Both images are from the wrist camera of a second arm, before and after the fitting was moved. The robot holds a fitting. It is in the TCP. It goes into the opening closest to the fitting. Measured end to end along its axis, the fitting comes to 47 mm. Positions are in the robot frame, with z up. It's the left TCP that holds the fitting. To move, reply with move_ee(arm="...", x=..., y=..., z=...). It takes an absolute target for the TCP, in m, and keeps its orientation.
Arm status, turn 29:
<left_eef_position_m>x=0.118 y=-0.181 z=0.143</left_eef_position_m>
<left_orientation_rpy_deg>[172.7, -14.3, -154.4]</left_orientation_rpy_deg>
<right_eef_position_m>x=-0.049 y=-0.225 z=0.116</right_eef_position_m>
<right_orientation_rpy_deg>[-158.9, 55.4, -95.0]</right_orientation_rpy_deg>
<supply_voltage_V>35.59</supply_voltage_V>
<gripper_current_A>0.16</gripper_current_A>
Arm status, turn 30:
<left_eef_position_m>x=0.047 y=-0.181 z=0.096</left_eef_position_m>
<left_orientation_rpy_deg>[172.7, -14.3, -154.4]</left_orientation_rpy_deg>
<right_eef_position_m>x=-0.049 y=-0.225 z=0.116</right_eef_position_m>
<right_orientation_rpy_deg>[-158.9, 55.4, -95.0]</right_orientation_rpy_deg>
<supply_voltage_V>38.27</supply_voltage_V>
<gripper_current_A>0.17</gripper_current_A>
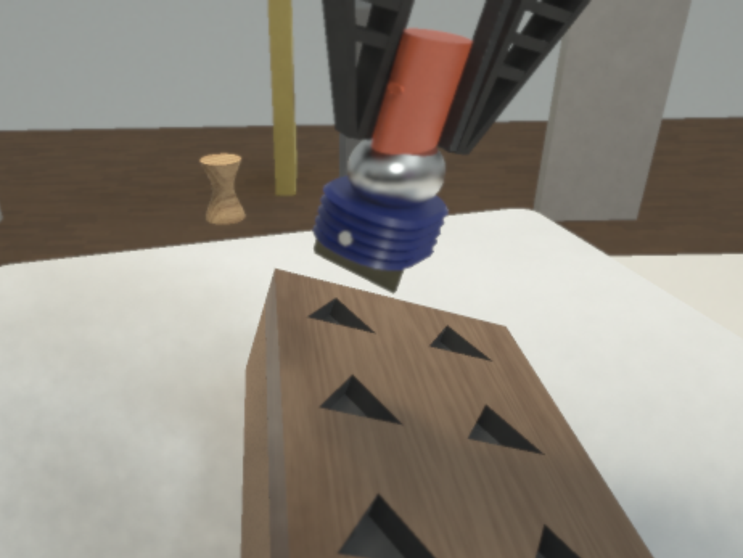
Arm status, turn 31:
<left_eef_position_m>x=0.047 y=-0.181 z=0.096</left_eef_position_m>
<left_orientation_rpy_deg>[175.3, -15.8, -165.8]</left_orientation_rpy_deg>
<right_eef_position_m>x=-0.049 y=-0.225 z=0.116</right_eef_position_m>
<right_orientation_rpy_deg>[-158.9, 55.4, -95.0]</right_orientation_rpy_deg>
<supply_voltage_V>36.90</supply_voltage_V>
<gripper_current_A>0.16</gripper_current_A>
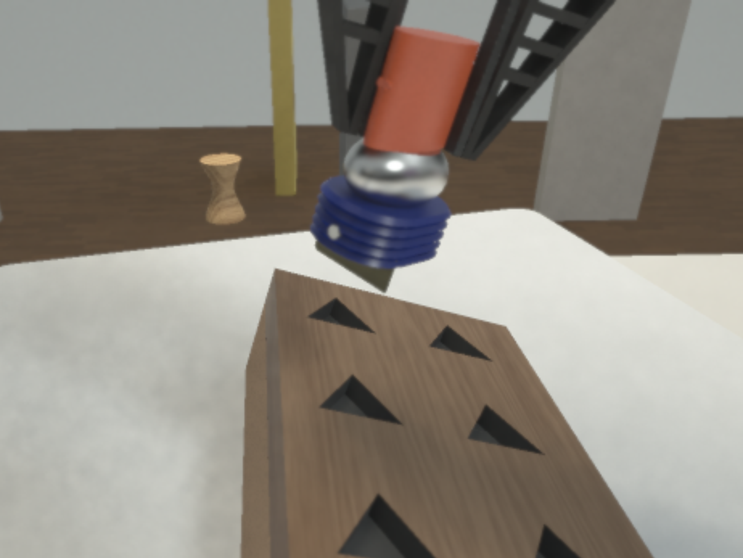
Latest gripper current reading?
0.16 A
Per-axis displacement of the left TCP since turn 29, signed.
x=-0.071 y=0.000 z=-0.047
